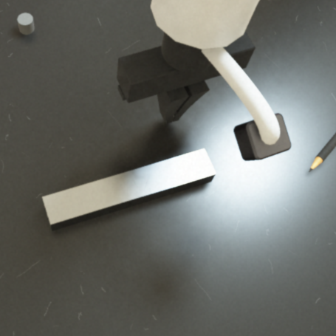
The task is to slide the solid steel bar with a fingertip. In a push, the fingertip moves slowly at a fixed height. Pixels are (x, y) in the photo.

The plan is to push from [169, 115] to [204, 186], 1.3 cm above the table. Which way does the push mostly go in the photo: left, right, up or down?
down

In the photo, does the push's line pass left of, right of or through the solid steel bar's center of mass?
Right of it

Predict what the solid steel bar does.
It slides, and turns clockwise by about 25° (seen from above).
